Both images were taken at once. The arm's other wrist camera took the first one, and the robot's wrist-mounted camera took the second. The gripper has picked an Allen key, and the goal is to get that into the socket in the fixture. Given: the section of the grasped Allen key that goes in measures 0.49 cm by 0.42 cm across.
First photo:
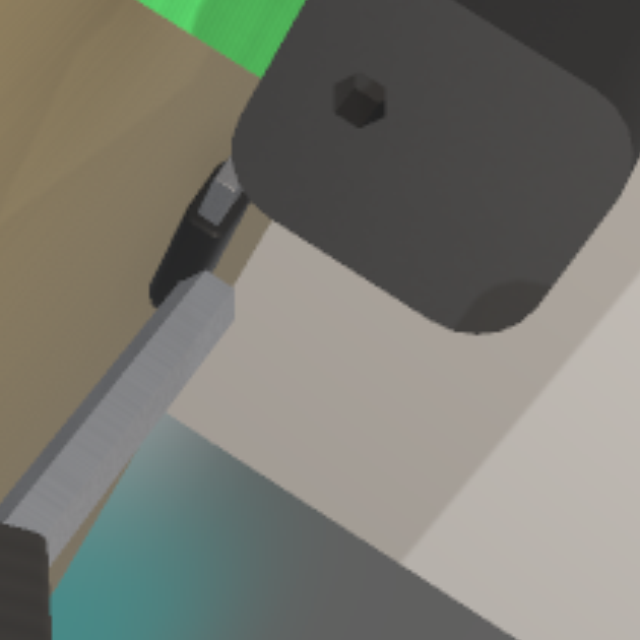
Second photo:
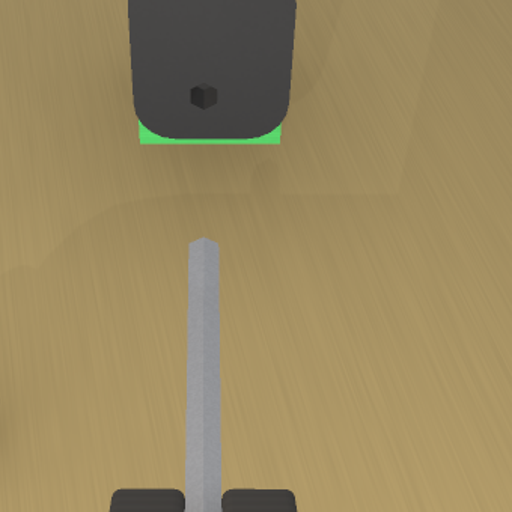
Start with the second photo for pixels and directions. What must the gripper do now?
It's lined up and straight, so guide it straight in.

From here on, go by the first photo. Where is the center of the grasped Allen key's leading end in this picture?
(208, 298)

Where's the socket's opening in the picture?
(359, 100)

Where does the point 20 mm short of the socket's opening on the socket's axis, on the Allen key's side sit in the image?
(285, 197)

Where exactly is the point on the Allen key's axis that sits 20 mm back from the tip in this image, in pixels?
(104, 431)

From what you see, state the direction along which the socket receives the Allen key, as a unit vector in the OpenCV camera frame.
[0.43, -0.57, 0.70]

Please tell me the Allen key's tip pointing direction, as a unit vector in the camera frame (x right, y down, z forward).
[0.43, -0.57, 0.70]

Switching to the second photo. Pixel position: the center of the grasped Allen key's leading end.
(203, 248)

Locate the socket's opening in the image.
(203, 96)

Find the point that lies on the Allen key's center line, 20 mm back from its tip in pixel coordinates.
(203, 350)

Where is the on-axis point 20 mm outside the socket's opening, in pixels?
(203, 170)

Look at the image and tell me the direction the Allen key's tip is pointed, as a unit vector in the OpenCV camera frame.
[0.00, -0.79, 0.62]

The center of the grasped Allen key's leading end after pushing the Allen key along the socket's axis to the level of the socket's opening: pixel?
(203, 96)

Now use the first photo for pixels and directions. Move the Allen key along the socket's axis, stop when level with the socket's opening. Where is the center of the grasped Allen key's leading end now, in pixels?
(359, 100)
